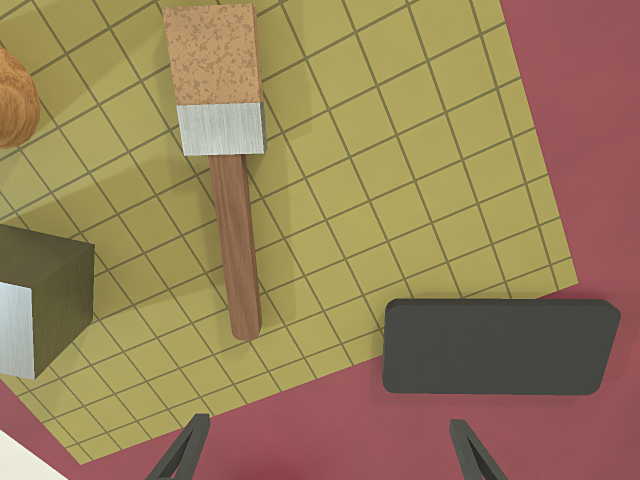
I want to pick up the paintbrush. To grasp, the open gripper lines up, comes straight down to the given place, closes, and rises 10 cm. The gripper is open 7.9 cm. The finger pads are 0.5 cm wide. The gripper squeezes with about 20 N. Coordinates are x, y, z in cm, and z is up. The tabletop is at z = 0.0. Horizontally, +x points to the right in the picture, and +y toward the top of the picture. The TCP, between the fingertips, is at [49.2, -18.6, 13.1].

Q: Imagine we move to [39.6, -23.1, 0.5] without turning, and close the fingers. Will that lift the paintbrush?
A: No

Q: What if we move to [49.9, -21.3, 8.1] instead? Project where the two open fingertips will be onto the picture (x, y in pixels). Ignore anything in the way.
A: [260, 380] and [429, 383]

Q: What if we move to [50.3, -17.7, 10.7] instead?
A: [255, 351] and [465, 355]
